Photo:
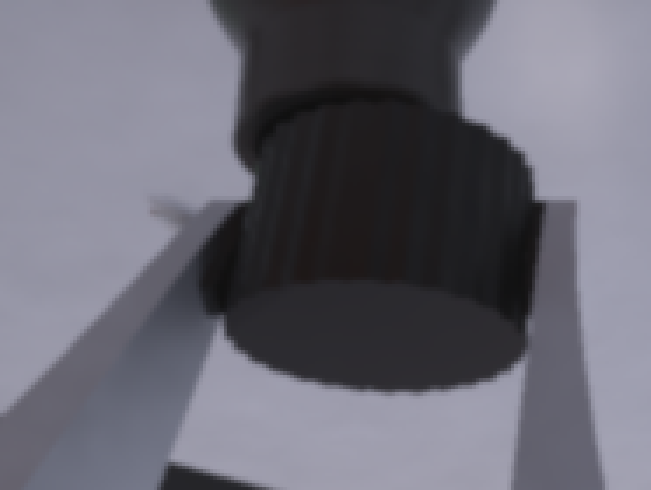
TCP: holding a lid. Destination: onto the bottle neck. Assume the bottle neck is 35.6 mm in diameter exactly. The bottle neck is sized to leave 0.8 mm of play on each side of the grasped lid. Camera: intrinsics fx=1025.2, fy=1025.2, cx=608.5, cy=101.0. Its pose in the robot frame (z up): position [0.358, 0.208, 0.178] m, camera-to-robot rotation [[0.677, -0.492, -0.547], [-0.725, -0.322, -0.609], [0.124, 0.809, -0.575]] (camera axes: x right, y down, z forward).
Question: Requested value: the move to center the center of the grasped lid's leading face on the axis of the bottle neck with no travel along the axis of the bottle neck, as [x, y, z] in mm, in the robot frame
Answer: [-3.7, 6.6, 0.0]
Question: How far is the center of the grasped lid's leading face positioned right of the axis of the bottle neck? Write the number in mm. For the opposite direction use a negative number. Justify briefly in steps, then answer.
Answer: Leading end at [400, 177], bottle neck at [351, 150]
Gap along the axis ≈ 4.7 mm
Pushed straight on, it lands at [400, 151]
Its miss has a component of 48.6 px right
Scale that way ≈ 6.45 px/mm
Offset = 48.6 / 6.45 = 7.5 mm
Final answer: 7.5
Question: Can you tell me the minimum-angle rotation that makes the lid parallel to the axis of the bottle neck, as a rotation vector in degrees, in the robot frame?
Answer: [5, 5, 0]
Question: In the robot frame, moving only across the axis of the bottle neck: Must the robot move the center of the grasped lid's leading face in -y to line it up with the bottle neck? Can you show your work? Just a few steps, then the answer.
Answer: Move right ≈ -7.5 mm, along [0.54, -0.84, 0.00]
Move away from the camera ≈ -0.4 mm, along [-0.84, -0.54, 0.00]
y: -7.5 × -0.84 + -0.4 × -0.54 = 6.5 mm
Final answer: no
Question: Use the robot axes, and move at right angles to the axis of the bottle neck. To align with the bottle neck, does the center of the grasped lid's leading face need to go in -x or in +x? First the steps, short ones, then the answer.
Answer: Move right ≈ -7.5 mm, along [0.54, -0.84, 0.00]
Move away from the camera ≈ -0.4 mm, along [-0.84, -0.54, 0.00]
x: -7.5 × 0.54 + -0.4 × -0.84 = -3.7 mm
Final answer: -x
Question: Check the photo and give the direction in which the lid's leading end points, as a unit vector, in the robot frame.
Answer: [0.09, -0.08, -0.99]
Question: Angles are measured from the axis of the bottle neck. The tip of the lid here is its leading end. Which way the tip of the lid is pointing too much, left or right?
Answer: It points too much to the right.
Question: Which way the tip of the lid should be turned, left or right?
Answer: It should be turned to the left.
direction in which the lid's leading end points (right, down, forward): [0.00, -0.82, 0.57]
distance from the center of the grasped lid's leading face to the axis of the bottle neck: 7.5 mm
